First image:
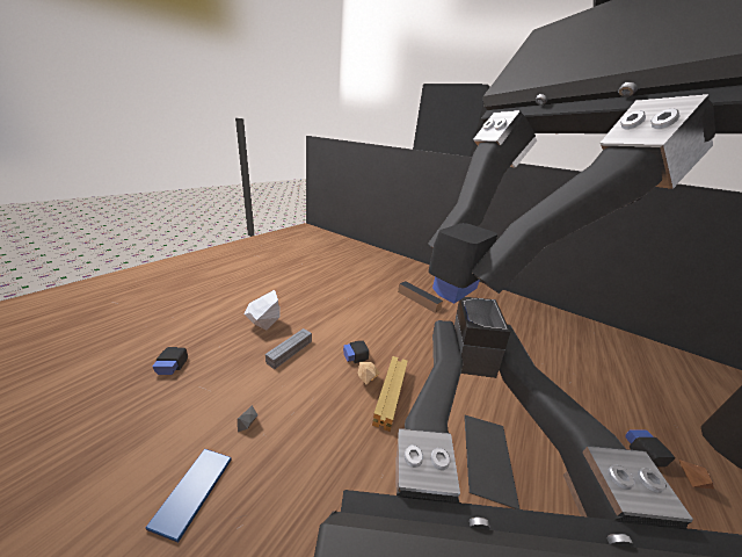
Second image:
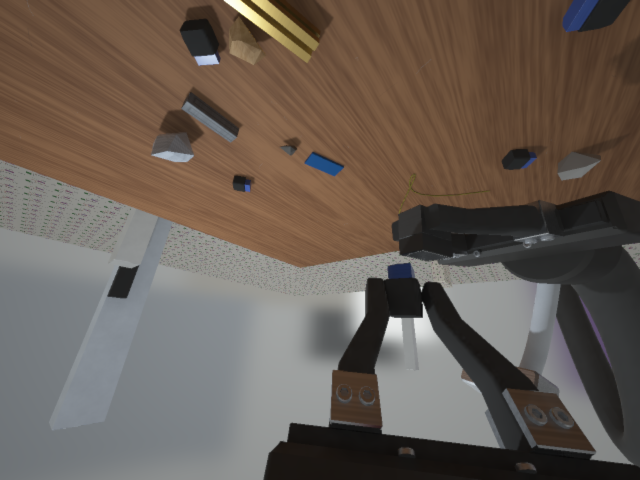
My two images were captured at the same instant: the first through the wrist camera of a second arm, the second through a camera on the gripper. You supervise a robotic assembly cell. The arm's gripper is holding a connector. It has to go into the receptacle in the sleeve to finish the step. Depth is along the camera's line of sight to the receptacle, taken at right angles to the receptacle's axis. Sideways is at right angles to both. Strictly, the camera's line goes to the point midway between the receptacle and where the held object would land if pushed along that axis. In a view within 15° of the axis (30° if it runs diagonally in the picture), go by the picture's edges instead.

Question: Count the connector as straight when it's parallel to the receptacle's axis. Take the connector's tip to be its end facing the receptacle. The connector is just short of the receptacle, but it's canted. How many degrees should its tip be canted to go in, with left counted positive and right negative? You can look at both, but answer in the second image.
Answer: -3.7°
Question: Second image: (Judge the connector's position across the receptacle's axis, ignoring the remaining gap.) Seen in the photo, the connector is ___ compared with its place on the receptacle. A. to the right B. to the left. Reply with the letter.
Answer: B
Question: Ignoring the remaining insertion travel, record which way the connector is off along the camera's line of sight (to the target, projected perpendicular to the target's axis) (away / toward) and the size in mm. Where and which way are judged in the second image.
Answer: Away, 4 mm
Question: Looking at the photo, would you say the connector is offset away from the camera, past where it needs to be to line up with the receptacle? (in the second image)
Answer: Yes
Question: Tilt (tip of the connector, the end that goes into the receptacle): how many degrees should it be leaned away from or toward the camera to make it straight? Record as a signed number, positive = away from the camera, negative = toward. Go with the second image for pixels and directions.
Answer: -2.4°
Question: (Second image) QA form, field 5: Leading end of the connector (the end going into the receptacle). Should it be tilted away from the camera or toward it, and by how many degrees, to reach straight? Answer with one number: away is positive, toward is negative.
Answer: -2.4°
